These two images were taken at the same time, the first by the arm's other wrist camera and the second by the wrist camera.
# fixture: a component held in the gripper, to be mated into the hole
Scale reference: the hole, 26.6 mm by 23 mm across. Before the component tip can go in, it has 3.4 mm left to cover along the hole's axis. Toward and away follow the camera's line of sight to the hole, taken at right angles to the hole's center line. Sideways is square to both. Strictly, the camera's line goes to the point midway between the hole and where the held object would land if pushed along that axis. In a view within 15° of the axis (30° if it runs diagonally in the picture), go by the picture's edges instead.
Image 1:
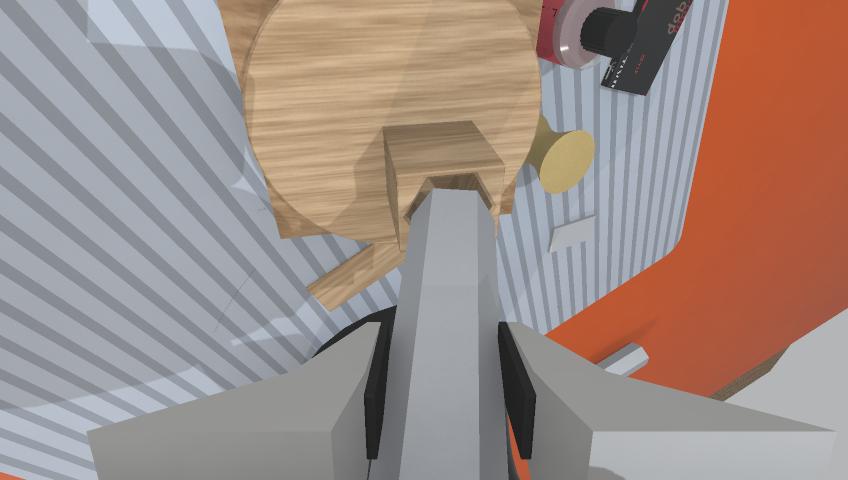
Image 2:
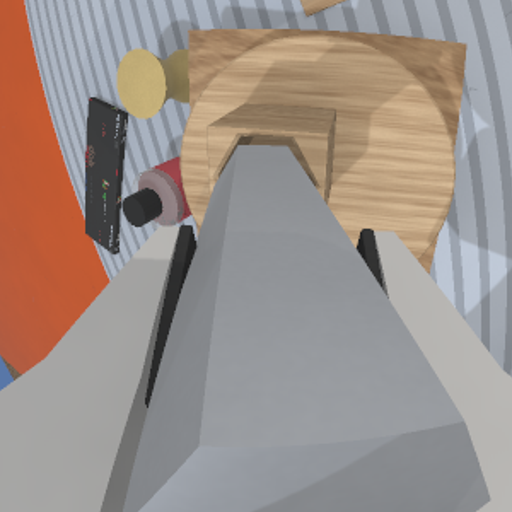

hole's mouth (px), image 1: (450, 212)
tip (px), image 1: (453, 218)
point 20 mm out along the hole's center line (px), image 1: (469, 253)
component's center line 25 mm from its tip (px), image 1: (449, 284)
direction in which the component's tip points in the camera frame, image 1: [0.08, -0.70, 0.71]
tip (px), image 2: (262, 186)
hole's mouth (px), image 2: (264, 181)
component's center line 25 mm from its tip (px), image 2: (266, 219)
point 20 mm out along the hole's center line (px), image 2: (243, 214)
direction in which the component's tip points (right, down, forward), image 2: [-0.06, -0.25, 0.97]
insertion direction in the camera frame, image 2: [0.21, -0.36, 0.91]
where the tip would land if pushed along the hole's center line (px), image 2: (265, 181)
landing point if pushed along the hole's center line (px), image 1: (450, 211)
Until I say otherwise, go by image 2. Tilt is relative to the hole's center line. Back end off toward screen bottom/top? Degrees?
Toward screen top, 7.3°
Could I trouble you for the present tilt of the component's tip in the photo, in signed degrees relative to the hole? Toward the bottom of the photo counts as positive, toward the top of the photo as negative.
+7.3°
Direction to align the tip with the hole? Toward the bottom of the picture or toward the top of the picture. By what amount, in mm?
0.1 mm up
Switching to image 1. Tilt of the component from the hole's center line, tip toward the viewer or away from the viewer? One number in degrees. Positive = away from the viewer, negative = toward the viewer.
-1.4
